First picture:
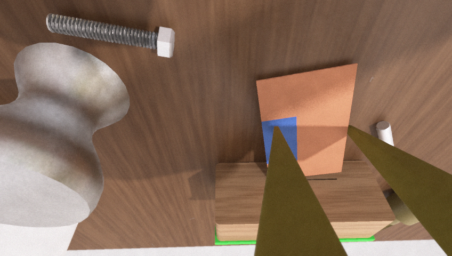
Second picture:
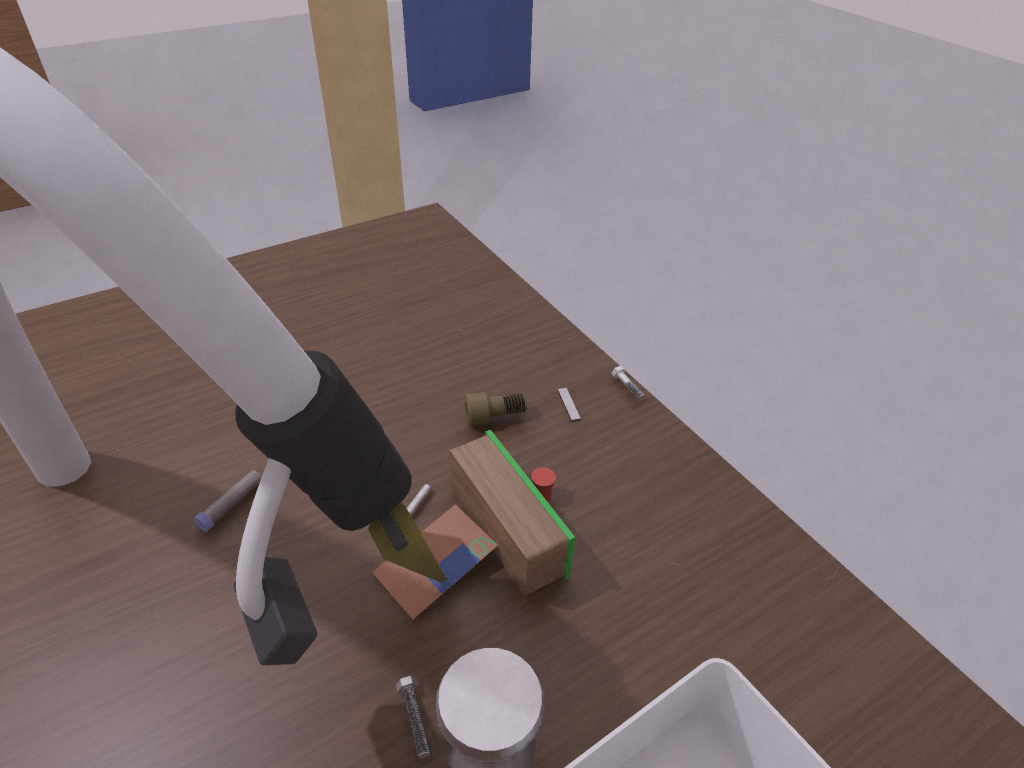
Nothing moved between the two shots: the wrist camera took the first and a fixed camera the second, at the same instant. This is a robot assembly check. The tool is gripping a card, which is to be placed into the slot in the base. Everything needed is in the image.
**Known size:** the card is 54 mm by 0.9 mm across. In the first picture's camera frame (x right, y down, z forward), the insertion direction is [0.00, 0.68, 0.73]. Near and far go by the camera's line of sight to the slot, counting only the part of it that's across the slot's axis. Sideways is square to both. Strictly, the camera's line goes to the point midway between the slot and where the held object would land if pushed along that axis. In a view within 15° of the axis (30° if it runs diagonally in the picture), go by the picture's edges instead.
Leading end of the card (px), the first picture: x=304, y=175
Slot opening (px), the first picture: x=302, y=179
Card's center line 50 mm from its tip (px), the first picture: x=304, y=124
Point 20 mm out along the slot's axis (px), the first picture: x=309, y=165
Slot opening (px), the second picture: x=482, y=521
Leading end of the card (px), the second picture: x=476, y=524
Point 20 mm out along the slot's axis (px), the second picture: x=460, y=531
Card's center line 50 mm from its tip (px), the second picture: x=428, y=564
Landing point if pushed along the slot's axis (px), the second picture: x=482, y=521
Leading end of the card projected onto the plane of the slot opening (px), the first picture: x=302, y=179
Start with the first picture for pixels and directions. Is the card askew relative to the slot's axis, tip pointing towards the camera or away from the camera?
Towards
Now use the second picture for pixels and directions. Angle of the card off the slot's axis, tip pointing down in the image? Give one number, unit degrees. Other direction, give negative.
-15
